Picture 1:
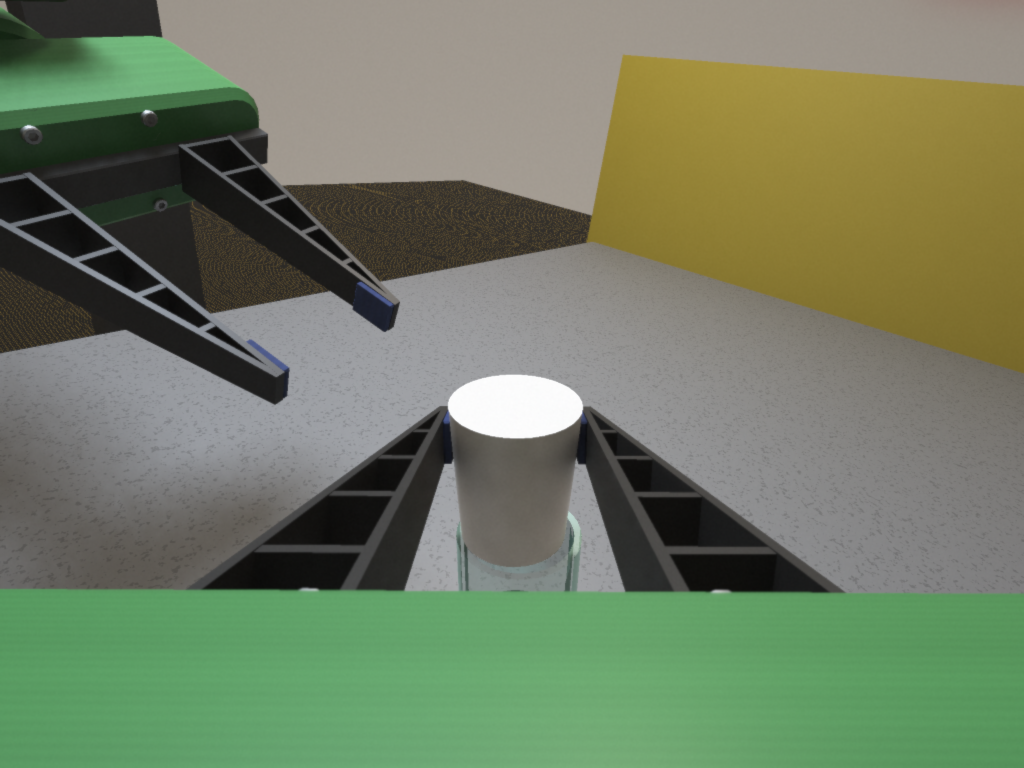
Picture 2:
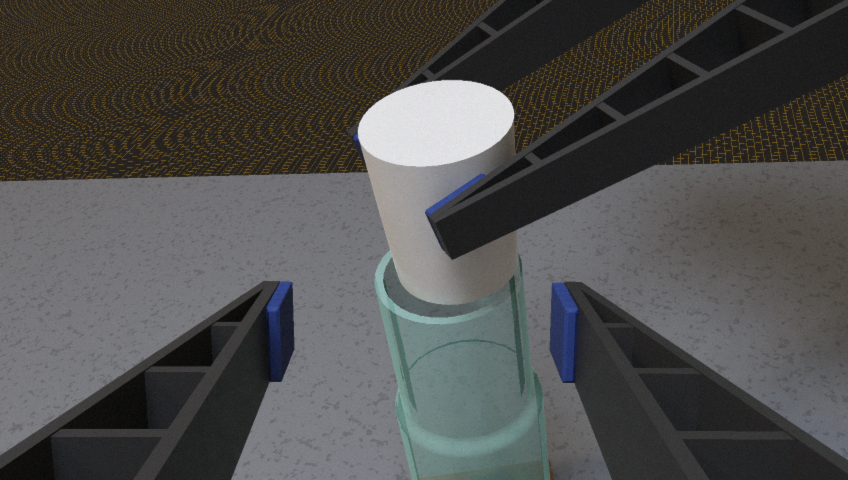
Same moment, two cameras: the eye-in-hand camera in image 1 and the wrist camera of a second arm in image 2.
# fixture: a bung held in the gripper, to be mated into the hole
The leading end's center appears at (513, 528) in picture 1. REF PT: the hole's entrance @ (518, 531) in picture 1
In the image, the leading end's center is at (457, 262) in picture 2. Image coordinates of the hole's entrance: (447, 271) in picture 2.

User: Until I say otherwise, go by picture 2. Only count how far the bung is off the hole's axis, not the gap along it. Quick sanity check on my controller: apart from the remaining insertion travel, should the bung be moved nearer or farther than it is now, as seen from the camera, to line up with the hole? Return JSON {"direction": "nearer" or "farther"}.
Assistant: {"direction": "farther"}
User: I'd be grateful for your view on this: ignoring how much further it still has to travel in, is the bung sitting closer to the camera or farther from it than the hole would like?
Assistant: closer
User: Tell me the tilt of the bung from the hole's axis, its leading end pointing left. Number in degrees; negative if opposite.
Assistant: 0
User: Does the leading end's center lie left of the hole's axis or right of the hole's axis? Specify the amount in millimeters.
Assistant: 3 mm right
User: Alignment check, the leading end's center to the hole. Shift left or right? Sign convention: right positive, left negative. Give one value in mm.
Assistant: -3
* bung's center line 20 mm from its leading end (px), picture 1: (514, 468)
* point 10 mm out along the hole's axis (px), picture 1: (519, 503)
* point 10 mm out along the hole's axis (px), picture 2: (442, 239)
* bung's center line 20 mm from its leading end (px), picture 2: (446, 194)
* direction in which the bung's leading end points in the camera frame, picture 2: [0.14, 0.76, 0.63]
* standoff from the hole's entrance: 3 mm
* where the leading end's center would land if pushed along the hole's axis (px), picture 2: (458, 271)
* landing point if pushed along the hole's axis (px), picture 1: (513, 536)
